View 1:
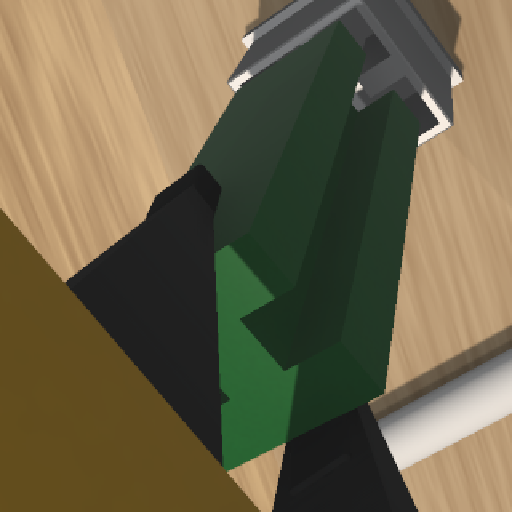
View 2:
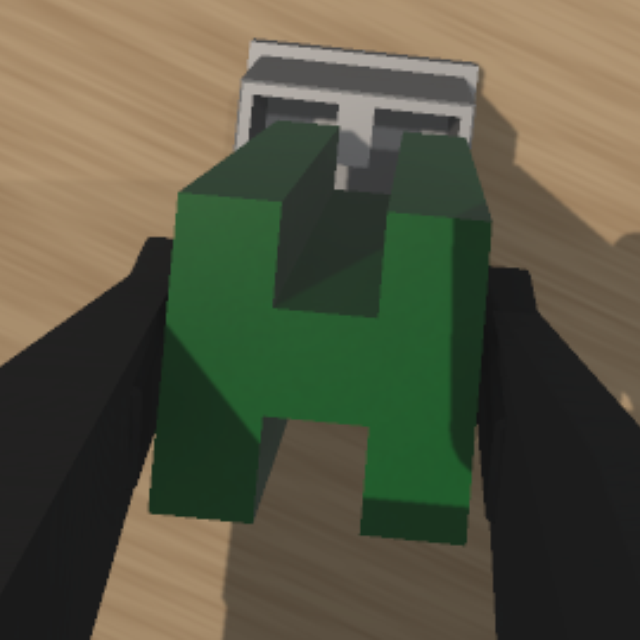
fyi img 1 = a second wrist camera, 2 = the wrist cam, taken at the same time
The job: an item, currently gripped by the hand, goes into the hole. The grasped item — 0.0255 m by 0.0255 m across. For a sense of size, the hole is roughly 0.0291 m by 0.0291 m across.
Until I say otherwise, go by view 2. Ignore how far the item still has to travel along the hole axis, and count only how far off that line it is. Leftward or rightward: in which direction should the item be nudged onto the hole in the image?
Leftward
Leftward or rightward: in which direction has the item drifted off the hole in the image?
Rightward
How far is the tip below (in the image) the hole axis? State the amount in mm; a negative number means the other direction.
+0.4
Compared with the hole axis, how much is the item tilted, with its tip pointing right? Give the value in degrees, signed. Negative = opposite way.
+1
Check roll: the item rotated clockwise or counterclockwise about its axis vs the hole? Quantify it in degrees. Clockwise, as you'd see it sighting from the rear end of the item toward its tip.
counterclockwise, 1°
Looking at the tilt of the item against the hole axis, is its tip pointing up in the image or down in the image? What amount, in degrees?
down, 5°
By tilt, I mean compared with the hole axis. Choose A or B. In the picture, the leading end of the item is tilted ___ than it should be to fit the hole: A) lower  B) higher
A
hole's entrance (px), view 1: [338, 104]
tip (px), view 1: [327, 106]
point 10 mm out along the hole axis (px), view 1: [333, 122]
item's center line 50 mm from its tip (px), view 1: [274, 250]
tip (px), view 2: [363, 224]
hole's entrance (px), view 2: [345, 209]
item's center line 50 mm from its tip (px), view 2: [339, 304]
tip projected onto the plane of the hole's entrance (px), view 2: [364, 211]
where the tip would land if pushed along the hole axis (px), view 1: [331, 93]
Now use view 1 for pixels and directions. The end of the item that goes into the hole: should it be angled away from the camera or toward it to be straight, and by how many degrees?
Away from the camera, 5°
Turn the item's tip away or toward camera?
away
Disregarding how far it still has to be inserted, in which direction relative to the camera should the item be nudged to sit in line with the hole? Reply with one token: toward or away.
away
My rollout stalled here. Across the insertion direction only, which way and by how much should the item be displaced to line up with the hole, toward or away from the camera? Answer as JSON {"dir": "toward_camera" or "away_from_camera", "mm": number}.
{"dir": "away_from_camera", "mm": 1.7}
